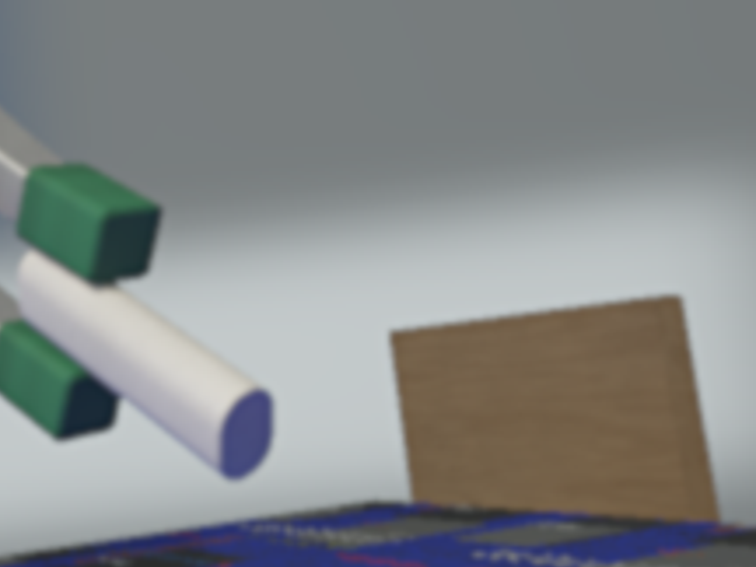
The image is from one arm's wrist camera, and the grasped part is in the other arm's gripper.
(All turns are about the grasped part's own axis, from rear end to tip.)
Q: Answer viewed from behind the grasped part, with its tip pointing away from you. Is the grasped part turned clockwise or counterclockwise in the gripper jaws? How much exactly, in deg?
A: 16 degrees clockwise
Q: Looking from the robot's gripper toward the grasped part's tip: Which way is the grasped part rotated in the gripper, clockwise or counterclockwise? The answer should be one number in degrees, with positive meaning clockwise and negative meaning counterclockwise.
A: 16
